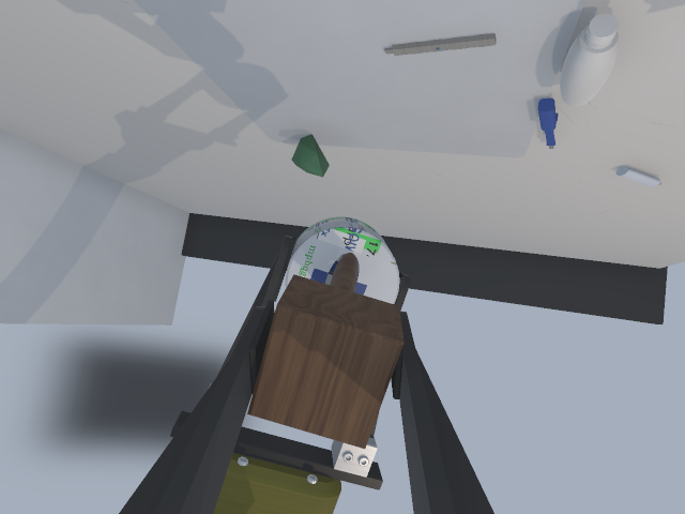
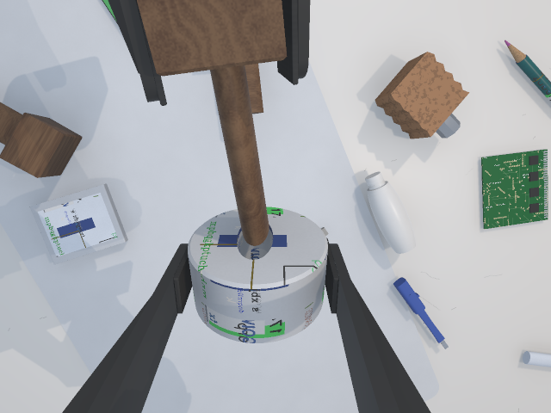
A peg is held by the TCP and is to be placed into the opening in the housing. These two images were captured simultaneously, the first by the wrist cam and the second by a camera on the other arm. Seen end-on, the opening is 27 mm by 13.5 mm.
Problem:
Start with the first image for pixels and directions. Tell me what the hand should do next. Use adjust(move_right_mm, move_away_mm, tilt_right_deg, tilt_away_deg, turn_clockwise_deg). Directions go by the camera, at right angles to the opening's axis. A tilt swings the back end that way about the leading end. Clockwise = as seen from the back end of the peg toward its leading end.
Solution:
adjust(-1.4, 2.4, 7, 1, 3)
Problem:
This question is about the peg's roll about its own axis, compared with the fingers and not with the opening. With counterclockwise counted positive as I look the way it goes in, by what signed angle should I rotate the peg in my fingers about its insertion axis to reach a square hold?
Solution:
15°
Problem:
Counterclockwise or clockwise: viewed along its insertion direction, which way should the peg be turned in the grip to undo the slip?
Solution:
It should be turned counterclockwise in the grip.
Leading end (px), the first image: (344, 277)
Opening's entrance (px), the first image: (341, 281)
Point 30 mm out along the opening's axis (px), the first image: (345, 306)
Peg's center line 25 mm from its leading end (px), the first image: (339, 297)
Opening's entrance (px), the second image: (255, 237)
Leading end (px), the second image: (255, 226)
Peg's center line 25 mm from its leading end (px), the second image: (245, 166)
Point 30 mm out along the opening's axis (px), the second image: (252, 162)
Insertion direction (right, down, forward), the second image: [0.00, 0.87, 0.49]
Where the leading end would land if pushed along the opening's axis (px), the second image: (255, 233)
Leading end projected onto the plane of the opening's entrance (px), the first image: (343, 275)
